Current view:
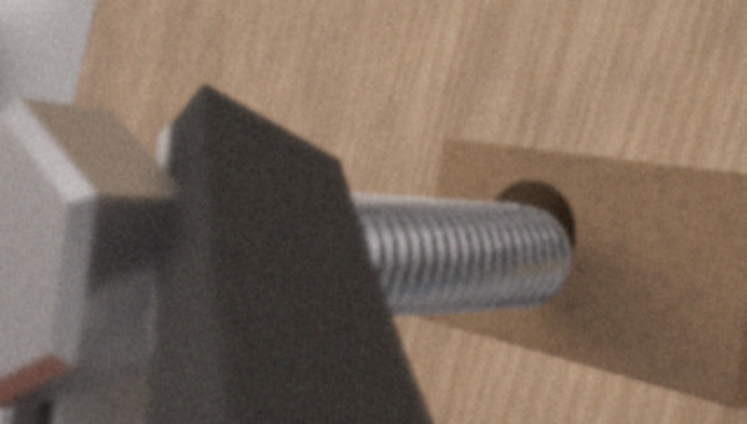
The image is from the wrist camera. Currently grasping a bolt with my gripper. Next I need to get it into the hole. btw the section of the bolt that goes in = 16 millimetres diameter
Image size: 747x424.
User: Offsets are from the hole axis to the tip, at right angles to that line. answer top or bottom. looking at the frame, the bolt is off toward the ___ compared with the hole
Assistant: bottom

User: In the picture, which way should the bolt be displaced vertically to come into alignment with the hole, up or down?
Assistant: Up

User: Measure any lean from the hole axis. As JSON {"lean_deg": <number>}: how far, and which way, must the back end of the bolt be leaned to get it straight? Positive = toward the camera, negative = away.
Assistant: {"lean_deg": -6}

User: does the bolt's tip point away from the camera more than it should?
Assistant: yes

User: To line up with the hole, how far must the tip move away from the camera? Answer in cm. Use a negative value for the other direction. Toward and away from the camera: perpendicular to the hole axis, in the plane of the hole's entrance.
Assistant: 0.54

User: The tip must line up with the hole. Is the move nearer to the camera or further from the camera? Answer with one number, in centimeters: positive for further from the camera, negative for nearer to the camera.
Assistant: 0.54

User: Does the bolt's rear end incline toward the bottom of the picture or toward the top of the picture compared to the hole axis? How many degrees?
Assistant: Down, 5 degrees

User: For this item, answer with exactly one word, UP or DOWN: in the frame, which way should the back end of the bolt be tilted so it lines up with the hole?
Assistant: UP
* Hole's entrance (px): [527, 233]
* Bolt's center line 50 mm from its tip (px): [321, 255]
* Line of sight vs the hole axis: 34 degrees
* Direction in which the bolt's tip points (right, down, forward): [0.71, 0.07, 0.70]
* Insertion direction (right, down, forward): [0.77, 0.17, 0.62]

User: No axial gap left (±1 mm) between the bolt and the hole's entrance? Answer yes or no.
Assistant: No
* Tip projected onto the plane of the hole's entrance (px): [552, 261]
